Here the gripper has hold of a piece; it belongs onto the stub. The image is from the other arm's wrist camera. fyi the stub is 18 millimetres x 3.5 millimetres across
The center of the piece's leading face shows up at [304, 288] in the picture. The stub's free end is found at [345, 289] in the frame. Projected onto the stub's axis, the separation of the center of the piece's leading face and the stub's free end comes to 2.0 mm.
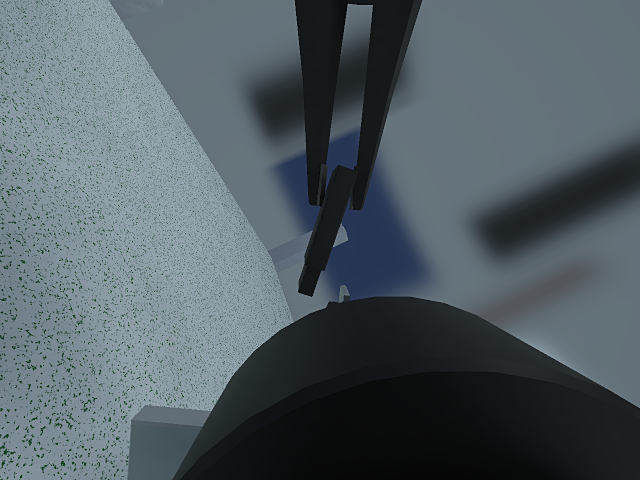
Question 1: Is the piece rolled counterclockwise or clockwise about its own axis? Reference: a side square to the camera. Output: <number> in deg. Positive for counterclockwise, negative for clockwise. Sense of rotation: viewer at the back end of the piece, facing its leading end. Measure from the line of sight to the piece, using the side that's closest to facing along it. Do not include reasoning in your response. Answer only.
6
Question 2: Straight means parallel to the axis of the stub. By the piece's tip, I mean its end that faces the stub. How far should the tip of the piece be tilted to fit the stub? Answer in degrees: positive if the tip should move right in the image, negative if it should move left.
+13°
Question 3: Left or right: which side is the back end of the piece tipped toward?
Right
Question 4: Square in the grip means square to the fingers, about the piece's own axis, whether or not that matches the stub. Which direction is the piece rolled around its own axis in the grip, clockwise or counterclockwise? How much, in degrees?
counterclockwise, 18°
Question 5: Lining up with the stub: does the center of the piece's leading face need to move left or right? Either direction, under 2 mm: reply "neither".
right
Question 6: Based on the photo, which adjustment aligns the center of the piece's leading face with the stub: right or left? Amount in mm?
right, 22.8 mm
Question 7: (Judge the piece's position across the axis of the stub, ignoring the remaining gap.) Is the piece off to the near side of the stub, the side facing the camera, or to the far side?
near
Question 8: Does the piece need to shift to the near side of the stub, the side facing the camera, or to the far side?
far
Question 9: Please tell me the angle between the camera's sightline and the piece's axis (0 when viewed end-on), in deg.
75°
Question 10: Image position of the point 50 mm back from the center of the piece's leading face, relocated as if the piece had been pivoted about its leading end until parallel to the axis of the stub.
[313, 197]
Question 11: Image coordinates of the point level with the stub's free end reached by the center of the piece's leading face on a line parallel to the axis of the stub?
[304, 292]
